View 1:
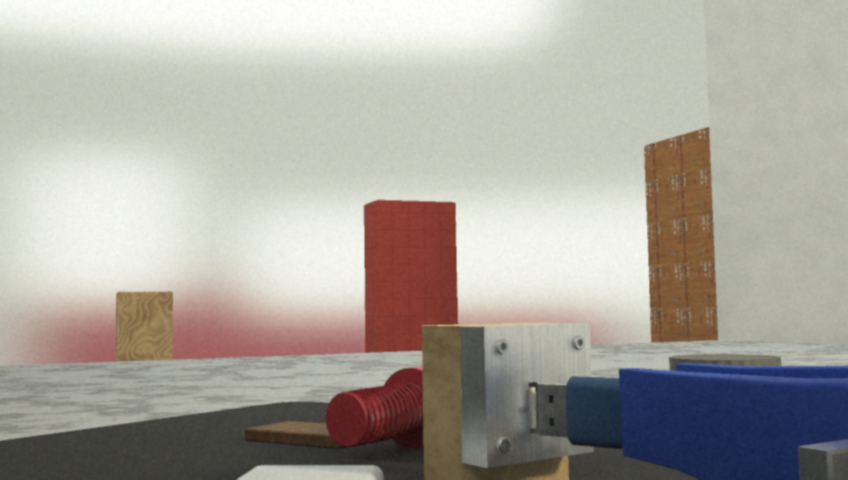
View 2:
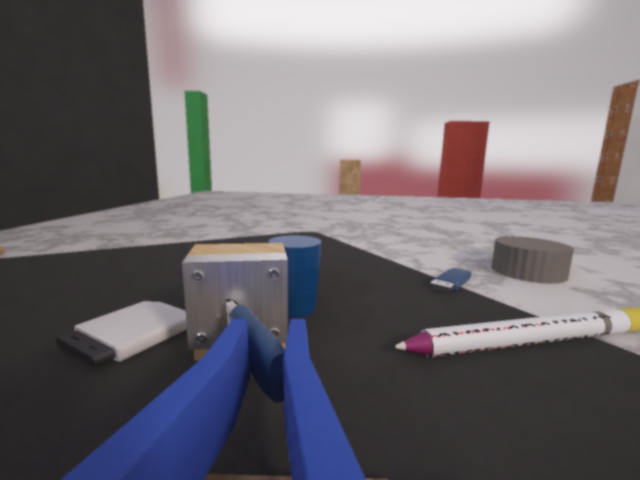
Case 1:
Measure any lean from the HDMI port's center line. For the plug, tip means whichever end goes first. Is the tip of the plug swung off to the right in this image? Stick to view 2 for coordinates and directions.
No.
